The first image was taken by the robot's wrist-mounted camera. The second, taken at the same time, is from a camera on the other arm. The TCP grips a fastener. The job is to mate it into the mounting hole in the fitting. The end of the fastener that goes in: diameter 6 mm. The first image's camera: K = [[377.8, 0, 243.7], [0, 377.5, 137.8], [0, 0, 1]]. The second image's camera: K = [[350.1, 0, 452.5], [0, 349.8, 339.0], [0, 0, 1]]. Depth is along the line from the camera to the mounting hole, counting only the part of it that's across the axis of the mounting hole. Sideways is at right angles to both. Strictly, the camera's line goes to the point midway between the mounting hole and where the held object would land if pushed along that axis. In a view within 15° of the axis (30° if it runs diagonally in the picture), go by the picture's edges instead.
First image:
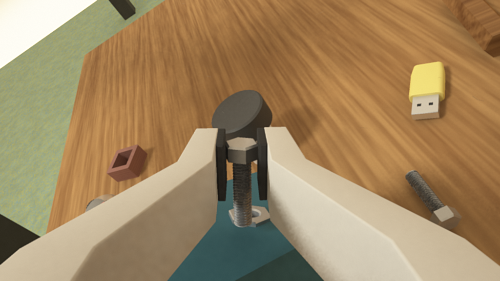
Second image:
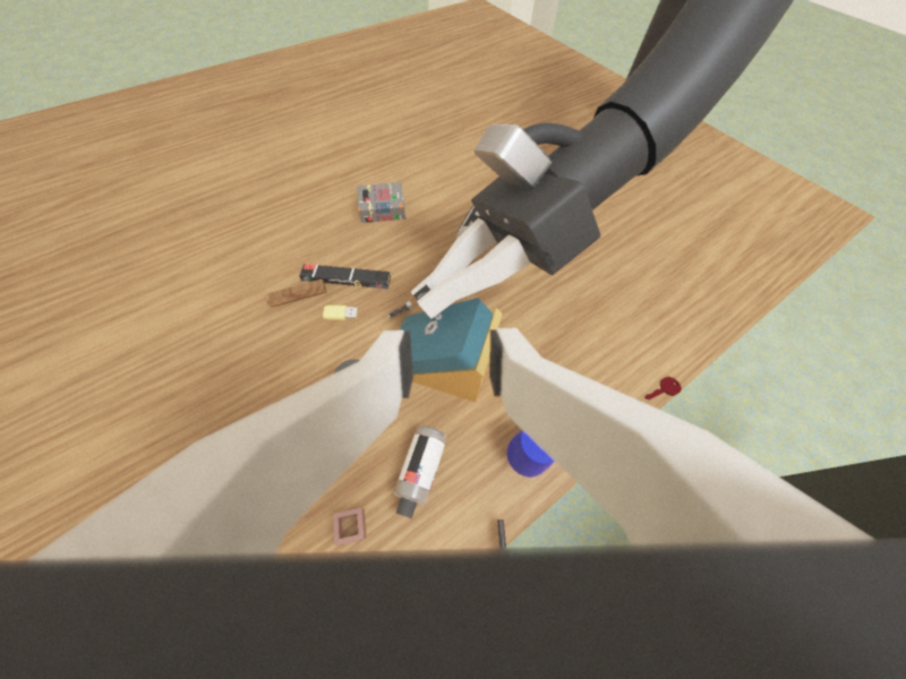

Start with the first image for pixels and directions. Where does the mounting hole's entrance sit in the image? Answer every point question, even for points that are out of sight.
(249, 212)
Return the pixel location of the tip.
(243, 222)
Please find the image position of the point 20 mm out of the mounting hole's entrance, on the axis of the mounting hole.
(251, 159)
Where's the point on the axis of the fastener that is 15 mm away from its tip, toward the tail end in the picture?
(242, 181)
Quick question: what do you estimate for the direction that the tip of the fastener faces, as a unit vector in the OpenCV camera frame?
[0.02, 0.94, 0.34]
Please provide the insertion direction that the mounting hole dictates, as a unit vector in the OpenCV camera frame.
[-0.02, 0.97, 0.23]
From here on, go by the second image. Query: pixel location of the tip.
(439, 317)
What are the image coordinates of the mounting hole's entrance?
(430, 327)
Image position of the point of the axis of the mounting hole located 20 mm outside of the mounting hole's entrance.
(415, 314)
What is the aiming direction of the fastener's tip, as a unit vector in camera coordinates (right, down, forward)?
[0.53, 0.61, 0.60]
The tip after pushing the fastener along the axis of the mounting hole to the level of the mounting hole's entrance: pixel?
(441, 318)
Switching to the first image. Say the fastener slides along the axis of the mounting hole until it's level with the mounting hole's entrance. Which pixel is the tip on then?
(242, 228)
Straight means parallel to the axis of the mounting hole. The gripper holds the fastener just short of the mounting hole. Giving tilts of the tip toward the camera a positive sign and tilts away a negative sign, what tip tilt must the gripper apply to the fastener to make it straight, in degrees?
+6°
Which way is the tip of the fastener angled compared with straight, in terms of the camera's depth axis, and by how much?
Away from the camera, 6°
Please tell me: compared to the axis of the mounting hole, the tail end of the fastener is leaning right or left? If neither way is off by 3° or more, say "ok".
ok
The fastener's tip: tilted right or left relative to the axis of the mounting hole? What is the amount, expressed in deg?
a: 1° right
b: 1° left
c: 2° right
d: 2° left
c
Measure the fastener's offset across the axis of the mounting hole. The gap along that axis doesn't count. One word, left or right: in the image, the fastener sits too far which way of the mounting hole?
left
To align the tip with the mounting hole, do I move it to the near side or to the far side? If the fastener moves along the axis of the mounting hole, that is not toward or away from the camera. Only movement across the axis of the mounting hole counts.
far side
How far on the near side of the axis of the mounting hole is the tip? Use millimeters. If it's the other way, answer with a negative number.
12
